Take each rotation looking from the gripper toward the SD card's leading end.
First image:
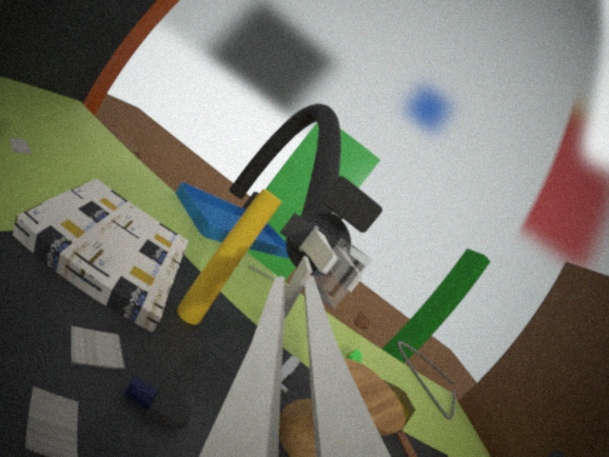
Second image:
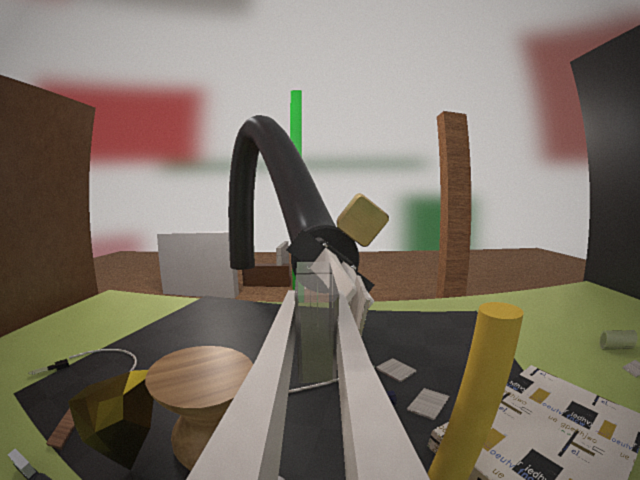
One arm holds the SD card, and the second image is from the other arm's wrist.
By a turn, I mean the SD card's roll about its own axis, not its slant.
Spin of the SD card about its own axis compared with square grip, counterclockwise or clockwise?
clockwise
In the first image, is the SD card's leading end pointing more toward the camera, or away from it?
away
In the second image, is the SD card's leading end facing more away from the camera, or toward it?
toward
